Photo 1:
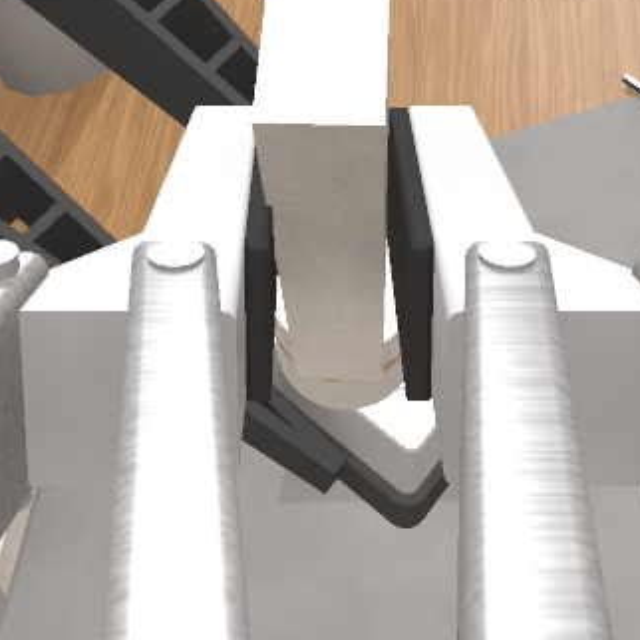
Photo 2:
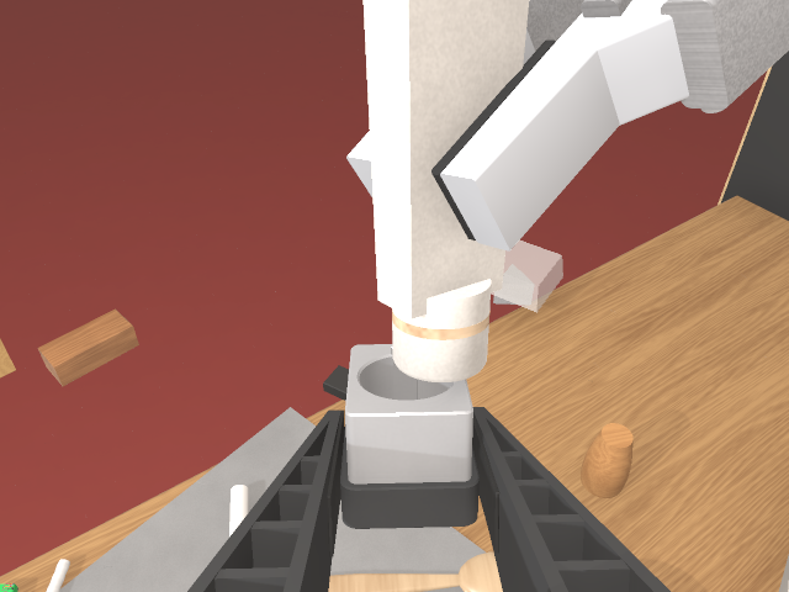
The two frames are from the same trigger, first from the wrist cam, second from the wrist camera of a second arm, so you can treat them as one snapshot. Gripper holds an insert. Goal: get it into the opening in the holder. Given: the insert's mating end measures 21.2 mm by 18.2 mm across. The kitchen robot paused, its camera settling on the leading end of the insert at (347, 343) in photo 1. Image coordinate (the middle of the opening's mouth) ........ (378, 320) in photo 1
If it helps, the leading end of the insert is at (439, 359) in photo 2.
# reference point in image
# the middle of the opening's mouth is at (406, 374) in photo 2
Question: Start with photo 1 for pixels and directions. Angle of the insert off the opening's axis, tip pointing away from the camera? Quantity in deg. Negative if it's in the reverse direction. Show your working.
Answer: If it were straight, the insert would be seen about 25° from end-on
It's seen about 25° from end-on
Its tail end leans 25 - 25 = 0°
Final answer: 0

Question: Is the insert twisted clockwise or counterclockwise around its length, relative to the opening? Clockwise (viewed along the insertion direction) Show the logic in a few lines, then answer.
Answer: Across its tip, its midline runs from (269, 340) to (424, 346)
Matched to the opening, that would run from (288, 299) to (409, 390)
So it's rolled about 36° counterclockwise
Final answer: Counterclockwise

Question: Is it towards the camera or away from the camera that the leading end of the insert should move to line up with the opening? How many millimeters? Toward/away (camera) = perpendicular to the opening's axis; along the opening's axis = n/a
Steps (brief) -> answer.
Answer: Photo 1: tip at (347, 343), opening at (378, 320)
Photo 2: tip at (439, 359), opening at (406, 374)
Let g be the gap along the axis, d the offset away from photo 1's camera, and s the offset to the right in photo 1
s ≈ -4.1 mm
In photo 1 it looks -3.0 mm out along the axis: 0.43 g + 0.9 d + 0.02 s = -3.0
In photo 2 it looks 2.9 mm out along the axis: 0.88 g - 0.3 d + 0.37 s = 2.9
Solving: g = 3.4 mm, d = -4.9 mm
Final answer: 4.9 mm away

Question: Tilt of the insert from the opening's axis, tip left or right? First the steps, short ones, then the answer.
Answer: Tip at (347, 343)
50 mm back along its center line: (333, 121)
If it were straight, that would be at (347, 125)
The difference has a component of 14.3 px left
At about 9.87 px/mm, that's 14.3 / 9.87 = 1.4 mm
Its tail end leans asin(1.4 / 50) = 2° that way, so its tip points right
Final answer: Right
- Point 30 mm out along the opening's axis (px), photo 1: (383, 204)
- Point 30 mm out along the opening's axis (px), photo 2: (405, 226)
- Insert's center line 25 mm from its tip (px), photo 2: (442, 236)
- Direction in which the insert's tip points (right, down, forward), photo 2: [0.00, 0.92, 0.40]
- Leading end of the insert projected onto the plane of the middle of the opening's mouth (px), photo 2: (439, 374)
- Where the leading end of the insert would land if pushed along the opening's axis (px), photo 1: (347, 354)

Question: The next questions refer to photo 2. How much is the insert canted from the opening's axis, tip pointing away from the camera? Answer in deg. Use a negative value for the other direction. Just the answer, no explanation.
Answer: +2
